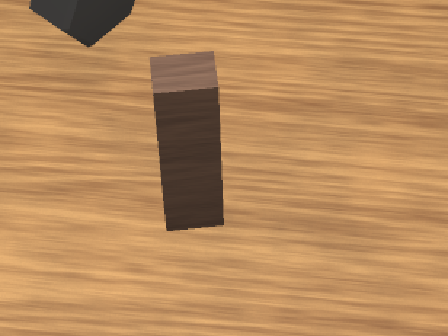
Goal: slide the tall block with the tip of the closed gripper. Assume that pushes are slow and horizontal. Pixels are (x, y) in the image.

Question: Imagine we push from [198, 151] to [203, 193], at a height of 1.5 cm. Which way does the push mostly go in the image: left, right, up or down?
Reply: down

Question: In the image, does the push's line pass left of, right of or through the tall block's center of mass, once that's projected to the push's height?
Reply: Right of it

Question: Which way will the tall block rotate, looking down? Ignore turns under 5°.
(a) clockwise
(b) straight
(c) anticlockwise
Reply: a
